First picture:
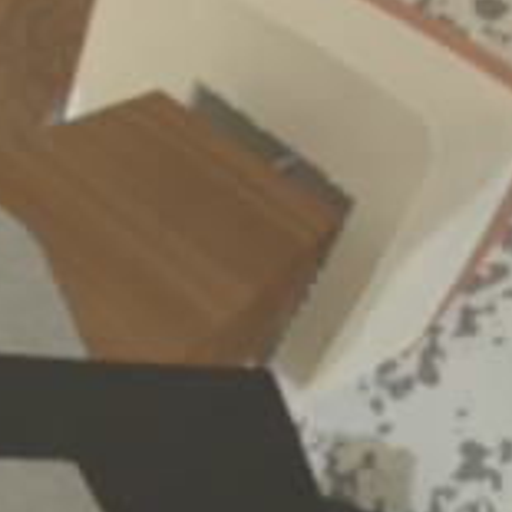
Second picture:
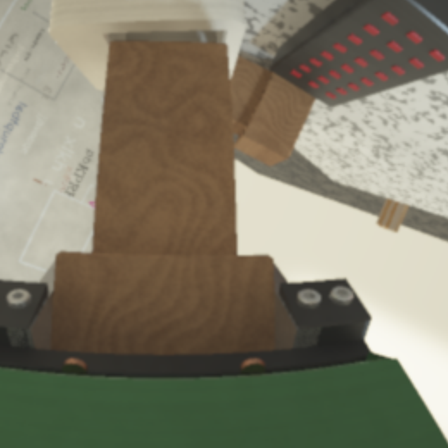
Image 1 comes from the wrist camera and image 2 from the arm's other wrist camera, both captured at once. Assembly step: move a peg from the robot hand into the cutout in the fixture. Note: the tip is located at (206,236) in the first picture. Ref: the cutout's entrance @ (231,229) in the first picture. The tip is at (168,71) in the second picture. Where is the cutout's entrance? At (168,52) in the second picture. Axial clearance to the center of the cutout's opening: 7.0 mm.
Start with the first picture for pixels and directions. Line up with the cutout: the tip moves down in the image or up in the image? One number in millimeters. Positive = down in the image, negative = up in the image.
0

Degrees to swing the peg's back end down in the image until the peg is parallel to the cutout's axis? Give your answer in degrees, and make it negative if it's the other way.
-11

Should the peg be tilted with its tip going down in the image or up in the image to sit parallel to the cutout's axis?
Down

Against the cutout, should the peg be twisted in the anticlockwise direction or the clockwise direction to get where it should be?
anticlockwise

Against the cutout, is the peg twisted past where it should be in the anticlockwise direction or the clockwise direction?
clockwise

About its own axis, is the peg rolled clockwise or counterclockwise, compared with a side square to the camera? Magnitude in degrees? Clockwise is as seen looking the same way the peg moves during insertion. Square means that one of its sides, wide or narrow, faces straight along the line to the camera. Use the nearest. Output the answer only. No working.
24° counterclockwise

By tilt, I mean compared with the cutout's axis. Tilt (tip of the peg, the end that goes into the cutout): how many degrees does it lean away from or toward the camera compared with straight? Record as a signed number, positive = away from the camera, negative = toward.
11°

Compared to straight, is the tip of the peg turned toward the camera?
No
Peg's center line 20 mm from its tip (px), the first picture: (144,276)
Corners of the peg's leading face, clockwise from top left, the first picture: (165,96), (335,215), (238,367), (99,251)
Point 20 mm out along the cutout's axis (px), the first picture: (152,248)
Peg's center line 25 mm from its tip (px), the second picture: (166,134)
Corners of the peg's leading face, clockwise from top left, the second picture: (113,40), (223,42), (211,96), (122,94)
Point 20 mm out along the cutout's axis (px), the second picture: (168,106)
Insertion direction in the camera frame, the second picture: [0.00, -0.99, 0.10]
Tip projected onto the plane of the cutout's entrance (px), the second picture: (168,52)
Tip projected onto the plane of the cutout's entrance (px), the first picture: (231,229)
